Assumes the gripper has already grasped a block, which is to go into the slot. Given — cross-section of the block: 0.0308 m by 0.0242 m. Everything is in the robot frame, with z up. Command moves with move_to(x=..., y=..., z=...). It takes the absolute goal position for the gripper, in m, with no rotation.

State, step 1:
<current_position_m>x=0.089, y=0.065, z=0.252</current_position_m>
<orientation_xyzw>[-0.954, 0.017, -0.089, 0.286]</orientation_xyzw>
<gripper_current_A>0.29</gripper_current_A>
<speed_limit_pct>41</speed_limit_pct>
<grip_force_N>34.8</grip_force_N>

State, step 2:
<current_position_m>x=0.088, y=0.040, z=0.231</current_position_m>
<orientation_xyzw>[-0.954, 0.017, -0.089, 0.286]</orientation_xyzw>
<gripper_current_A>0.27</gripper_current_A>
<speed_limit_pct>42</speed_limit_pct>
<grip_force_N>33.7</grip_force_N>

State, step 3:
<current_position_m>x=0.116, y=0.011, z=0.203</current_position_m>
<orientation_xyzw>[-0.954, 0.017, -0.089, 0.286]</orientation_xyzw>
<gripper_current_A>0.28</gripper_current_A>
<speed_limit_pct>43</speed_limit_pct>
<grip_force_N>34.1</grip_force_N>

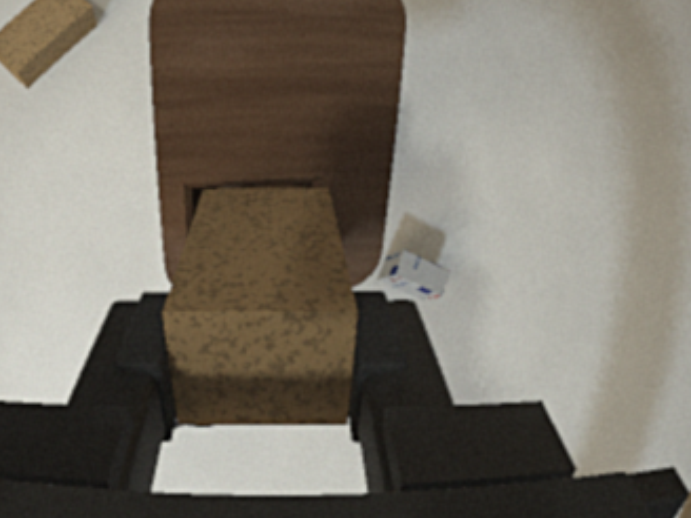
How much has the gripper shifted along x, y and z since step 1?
x=0.027, y=-0.054, z=-0.049

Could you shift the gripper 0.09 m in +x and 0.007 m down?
move_to(x=0.206, y=0.011, z=0.196)

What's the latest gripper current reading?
0.28 A
